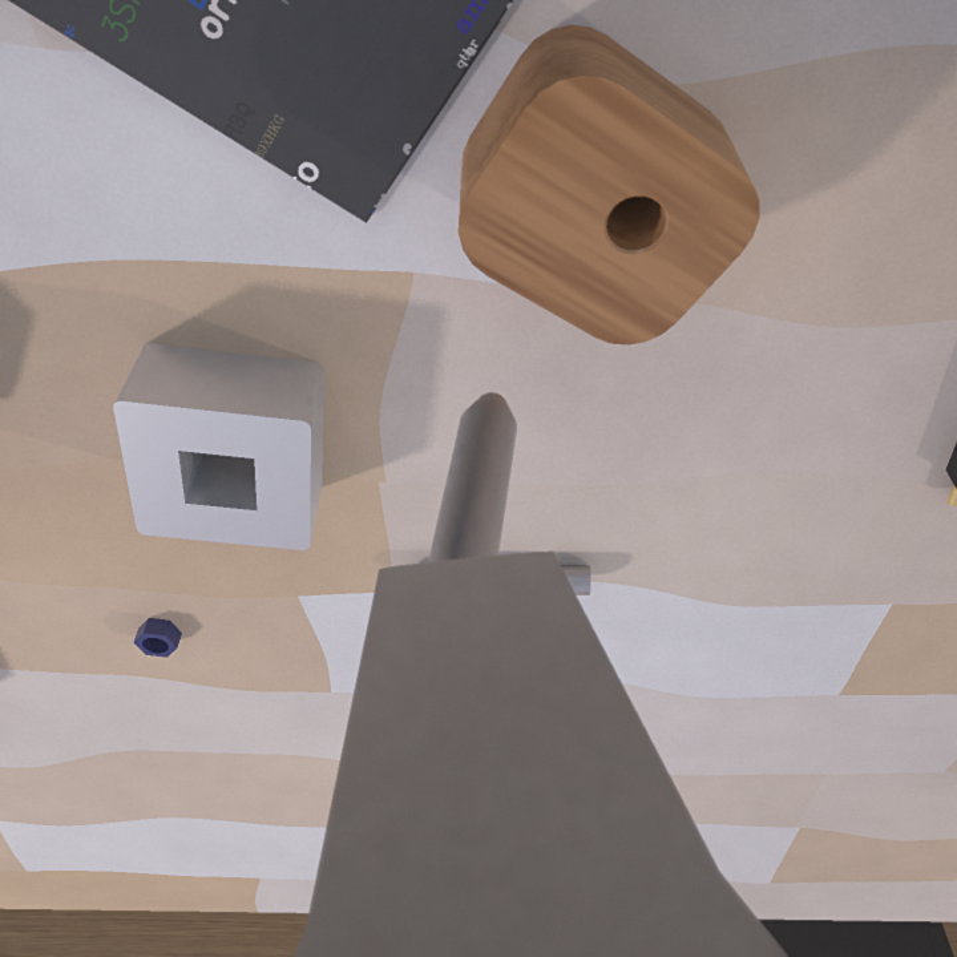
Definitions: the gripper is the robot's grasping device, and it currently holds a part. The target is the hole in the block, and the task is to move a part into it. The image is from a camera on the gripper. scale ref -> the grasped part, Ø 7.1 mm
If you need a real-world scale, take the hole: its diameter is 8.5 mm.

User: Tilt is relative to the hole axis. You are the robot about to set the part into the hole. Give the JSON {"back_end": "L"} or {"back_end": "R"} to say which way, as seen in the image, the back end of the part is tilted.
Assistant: {"back_end": "L"}

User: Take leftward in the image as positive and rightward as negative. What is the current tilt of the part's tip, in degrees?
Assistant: -6.9°

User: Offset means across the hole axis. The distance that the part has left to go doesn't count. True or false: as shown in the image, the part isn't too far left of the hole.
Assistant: False

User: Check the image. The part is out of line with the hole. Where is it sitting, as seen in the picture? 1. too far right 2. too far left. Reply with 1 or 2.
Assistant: 2

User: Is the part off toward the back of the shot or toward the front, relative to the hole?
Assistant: Toward the back

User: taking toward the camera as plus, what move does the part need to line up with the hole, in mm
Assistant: +5 mm
